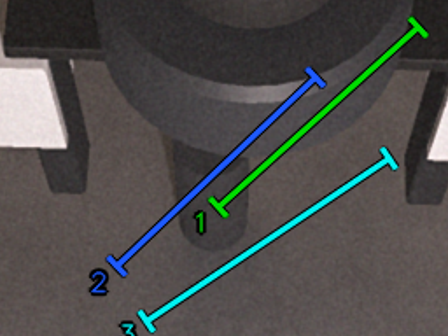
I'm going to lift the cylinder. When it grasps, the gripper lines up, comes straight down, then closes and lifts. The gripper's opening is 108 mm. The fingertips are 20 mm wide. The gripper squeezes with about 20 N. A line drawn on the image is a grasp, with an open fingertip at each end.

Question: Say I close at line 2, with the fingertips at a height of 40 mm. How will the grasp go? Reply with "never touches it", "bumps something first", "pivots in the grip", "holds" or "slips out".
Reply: holds
